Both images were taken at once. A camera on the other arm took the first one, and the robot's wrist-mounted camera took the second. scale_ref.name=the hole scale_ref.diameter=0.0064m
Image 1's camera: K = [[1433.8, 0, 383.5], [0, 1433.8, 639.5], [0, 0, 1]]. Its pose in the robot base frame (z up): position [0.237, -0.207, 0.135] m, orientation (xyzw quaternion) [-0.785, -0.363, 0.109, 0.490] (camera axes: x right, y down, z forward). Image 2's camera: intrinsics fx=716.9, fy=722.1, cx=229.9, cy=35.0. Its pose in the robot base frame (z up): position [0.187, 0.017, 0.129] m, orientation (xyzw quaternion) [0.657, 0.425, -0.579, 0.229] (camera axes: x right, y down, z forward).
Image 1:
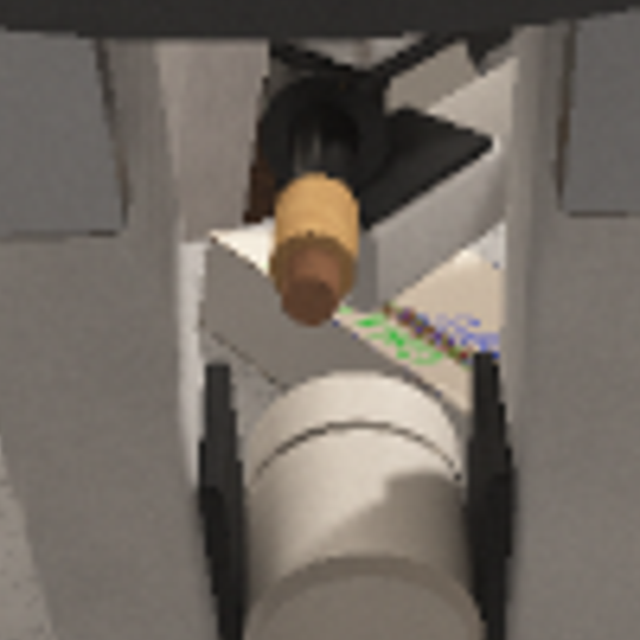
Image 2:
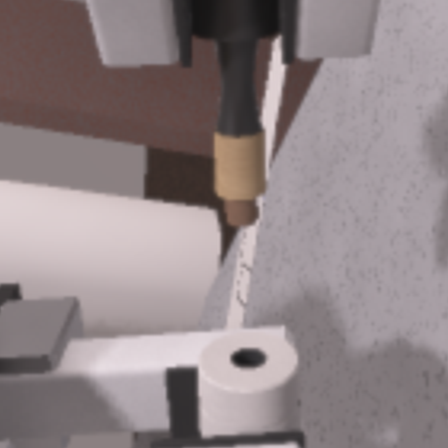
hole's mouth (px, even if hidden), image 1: [353, 457]
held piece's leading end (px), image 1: [309, 302]
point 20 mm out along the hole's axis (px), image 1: [346, 329]
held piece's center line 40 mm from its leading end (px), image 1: [325, 117]
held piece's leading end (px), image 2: [242, 220]
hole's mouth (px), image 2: [248, 358]
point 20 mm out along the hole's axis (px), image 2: [244, 253]
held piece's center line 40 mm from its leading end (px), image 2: [234, 2]
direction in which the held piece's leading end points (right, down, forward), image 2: [0.04, 0.98, 0.20]
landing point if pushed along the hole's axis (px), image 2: [247, 347]
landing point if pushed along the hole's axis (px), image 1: [313, 457]

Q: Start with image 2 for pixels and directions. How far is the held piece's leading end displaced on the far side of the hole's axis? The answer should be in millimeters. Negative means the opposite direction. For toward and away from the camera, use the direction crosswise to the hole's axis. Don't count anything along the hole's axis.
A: +3.5

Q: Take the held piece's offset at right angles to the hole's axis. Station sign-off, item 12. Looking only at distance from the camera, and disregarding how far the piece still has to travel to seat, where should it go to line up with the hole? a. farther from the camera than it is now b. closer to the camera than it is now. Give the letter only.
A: b

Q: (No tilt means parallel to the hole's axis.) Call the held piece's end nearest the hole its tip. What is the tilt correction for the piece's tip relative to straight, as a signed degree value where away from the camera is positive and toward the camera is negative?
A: -4°

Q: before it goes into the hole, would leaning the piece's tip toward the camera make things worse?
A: no
